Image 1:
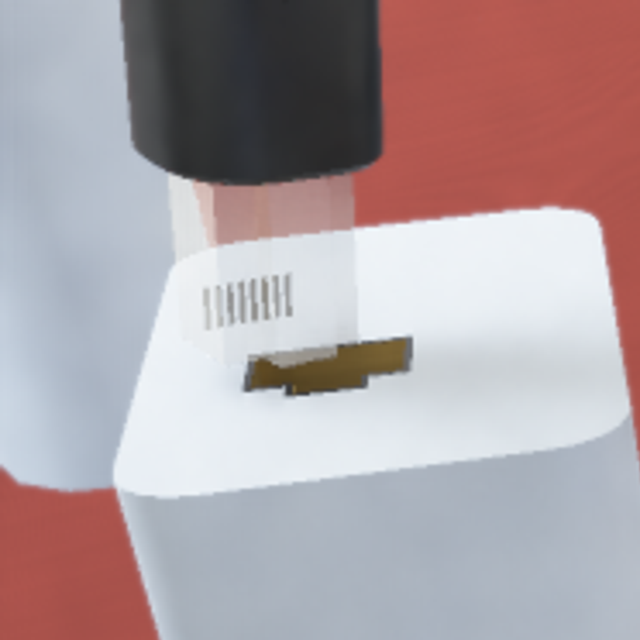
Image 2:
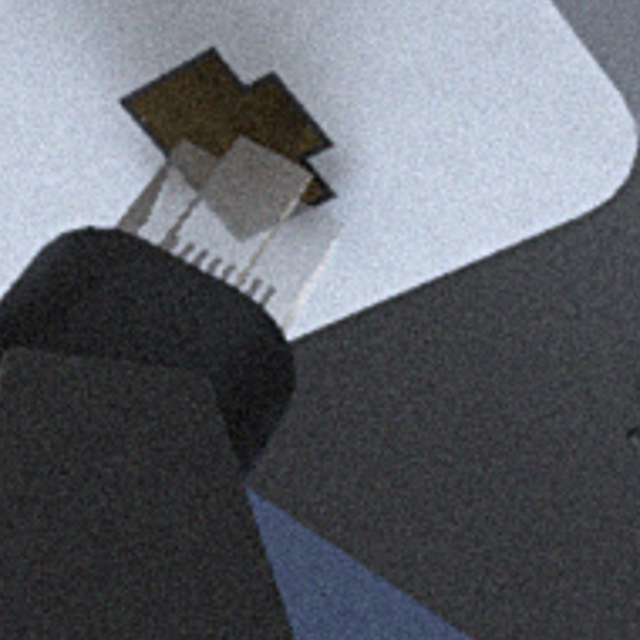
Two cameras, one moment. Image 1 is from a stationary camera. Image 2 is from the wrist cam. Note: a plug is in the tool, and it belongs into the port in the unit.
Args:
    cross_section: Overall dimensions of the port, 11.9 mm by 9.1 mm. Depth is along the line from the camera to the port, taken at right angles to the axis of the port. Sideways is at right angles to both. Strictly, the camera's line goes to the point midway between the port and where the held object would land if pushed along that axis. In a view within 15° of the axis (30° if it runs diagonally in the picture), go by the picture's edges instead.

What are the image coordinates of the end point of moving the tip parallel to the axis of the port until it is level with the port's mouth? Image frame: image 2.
(255, 198)
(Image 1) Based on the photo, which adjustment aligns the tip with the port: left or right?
right
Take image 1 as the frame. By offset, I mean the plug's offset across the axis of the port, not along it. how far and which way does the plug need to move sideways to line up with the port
4 mm right
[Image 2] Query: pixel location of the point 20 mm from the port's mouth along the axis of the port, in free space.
(132, 359)
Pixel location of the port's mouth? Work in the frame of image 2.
(227, 148)
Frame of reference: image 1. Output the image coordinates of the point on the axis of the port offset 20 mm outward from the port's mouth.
(271, 114)
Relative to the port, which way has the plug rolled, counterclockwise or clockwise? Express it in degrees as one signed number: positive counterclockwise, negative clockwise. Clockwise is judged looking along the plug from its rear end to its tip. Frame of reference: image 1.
33
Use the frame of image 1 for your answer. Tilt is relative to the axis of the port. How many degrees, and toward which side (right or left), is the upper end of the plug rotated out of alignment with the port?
10° to the right
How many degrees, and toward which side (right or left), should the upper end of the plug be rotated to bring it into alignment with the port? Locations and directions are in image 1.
10° to the left
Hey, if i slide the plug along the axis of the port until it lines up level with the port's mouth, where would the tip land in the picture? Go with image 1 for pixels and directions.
(277, 366)
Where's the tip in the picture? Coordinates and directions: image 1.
(271, 341)
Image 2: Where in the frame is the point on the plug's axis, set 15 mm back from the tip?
(154, 346)
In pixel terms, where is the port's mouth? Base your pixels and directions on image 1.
(329, 363)
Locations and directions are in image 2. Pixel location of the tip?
(246, 219)
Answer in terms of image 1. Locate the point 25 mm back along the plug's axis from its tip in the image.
(252, 20)
